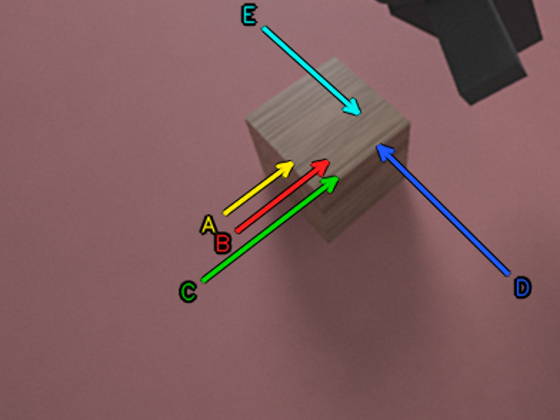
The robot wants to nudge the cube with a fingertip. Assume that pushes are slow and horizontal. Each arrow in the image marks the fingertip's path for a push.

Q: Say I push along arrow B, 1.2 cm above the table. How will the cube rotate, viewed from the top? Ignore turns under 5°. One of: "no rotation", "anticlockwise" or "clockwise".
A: no rotation
